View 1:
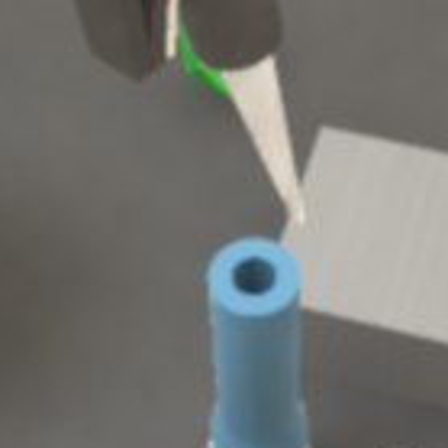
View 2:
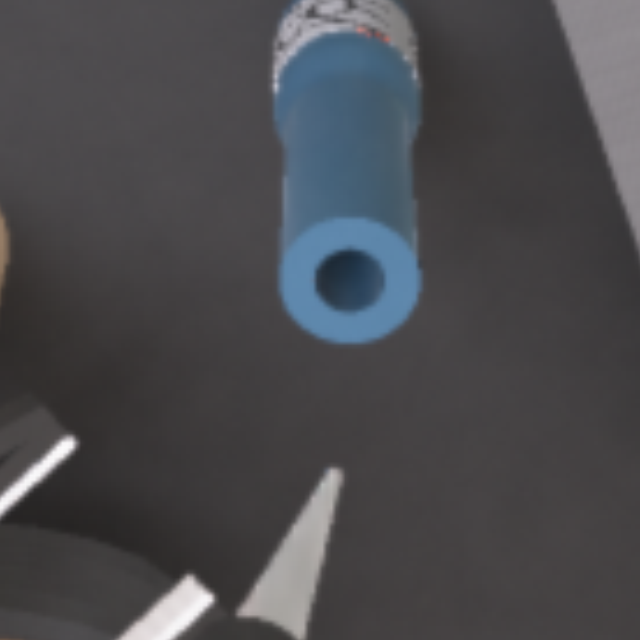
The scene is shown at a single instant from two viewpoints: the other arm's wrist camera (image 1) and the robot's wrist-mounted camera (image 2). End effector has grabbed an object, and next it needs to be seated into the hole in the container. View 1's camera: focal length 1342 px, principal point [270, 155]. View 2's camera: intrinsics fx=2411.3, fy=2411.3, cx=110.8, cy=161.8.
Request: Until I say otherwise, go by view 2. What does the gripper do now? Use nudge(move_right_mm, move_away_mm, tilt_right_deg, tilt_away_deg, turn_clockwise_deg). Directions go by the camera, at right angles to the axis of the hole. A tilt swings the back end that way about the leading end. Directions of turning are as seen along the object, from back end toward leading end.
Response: nudge(1.5, -8.5, 10, 6, 0)
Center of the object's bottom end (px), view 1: [298, 220]
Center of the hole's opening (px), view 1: [254, 276]
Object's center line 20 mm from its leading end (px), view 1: [267, 126]
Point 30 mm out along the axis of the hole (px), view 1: [250, 136]
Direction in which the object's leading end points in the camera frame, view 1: [0.19, 0.57, 0.80]
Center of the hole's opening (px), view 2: [349, 280]
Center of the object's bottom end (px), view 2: [334, 475]
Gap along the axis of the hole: 21.1 mm
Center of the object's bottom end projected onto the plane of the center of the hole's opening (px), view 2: [334, 361]
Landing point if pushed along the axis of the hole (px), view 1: [297, 313]

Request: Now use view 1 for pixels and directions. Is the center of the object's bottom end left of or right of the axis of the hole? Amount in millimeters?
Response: 6.0 mm right

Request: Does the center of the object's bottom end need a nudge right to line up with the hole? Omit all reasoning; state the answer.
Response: No
